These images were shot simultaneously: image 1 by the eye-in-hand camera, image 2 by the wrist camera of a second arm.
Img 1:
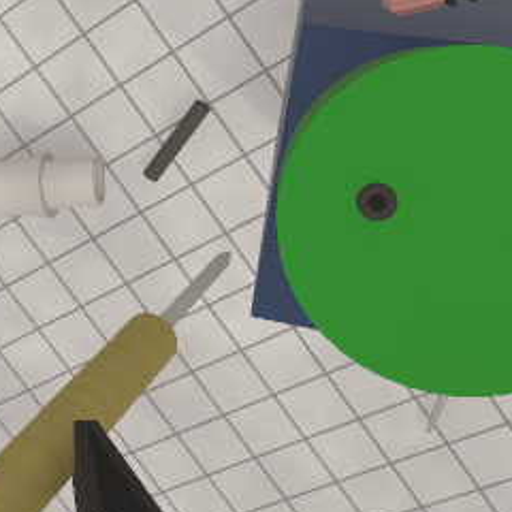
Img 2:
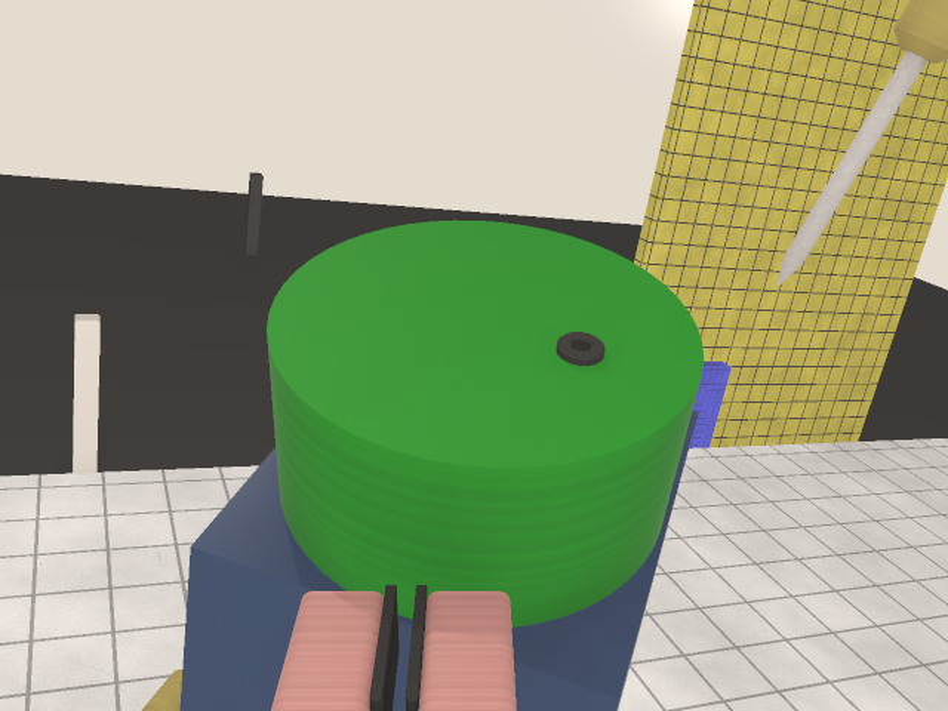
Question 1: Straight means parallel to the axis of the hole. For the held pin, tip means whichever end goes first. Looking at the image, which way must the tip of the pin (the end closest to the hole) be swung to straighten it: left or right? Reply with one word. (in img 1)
left

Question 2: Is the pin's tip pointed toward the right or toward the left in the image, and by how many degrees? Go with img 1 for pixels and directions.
Toward the right, 16°

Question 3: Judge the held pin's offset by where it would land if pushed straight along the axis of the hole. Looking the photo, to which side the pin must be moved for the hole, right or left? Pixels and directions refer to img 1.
Right

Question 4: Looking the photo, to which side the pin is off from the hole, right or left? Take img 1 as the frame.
Left

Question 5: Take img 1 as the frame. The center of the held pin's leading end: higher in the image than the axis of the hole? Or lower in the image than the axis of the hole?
lower

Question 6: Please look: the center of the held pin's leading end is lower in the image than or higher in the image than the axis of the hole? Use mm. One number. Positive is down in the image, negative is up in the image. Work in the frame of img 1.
+10.0

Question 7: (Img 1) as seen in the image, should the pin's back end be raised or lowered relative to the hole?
it should be raised.

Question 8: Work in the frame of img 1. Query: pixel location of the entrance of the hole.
(377, 202)

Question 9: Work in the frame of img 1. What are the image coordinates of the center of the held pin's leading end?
(230, 251)

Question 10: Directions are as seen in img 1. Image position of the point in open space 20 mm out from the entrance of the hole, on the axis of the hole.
(387, 218)

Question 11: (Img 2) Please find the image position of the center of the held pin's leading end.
(777, 284)

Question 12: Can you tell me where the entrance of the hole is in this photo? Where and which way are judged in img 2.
(581, 344)

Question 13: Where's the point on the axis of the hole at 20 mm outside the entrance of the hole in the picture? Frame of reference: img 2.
(599, 236)

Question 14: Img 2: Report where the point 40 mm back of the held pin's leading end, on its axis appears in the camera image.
(923, 45)

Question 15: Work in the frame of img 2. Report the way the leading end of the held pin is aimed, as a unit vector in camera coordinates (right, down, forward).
[-0.38, 0.82, 0.42]

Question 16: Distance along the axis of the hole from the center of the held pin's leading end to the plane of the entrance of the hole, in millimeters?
11.5 mm

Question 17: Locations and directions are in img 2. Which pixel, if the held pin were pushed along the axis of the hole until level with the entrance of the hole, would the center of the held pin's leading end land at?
(760, 343)

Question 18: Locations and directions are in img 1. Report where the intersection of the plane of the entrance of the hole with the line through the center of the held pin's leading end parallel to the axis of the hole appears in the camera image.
(232, 241)

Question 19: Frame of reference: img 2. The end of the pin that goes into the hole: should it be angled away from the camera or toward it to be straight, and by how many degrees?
Away from the camera, 14°

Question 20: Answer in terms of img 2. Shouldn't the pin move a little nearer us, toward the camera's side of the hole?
Yes

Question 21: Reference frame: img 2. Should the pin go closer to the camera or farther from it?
Closer
